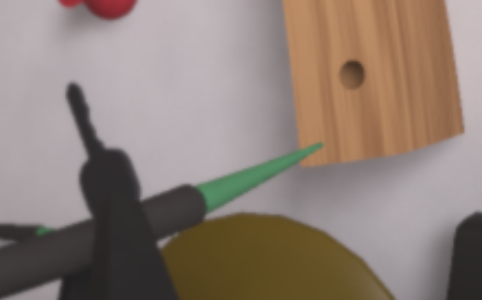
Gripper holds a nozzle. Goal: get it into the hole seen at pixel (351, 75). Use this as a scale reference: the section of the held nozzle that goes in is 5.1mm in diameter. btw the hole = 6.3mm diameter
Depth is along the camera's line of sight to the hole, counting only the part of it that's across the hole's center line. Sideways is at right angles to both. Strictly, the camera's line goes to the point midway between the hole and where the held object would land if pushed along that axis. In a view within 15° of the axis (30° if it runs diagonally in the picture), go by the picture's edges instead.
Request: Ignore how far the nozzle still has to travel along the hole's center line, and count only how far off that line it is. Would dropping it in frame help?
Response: No

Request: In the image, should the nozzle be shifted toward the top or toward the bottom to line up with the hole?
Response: Toward the top

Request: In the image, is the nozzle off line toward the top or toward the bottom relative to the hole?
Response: Toward the bottom

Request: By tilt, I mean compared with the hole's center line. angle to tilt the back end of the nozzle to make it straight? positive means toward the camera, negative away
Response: +6.1°

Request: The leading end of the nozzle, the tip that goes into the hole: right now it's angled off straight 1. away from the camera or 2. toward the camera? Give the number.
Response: 2

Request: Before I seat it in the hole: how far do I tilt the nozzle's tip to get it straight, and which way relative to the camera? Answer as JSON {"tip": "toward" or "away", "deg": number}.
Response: {"tip": "away", "deg": 6.1}

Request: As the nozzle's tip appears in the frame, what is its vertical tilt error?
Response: Tip tilted up

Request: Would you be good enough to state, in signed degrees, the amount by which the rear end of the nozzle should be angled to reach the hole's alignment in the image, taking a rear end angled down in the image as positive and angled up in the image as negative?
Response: -10.1°

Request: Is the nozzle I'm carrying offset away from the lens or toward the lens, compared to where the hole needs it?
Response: It's offset toward the lens.

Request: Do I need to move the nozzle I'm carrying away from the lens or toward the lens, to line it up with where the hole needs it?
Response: I need to move it away from the lens.
